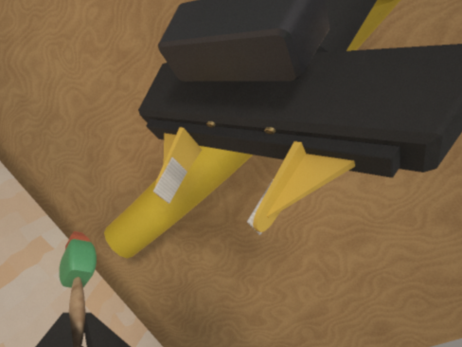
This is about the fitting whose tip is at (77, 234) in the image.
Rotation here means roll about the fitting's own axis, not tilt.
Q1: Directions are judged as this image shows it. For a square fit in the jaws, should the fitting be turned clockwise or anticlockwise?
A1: anticlockwise
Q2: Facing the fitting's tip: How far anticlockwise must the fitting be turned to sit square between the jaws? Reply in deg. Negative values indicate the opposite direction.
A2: -14
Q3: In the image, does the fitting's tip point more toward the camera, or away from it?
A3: away
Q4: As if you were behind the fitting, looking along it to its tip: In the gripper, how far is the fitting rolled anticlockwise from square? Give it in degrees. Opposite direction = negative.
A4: -14
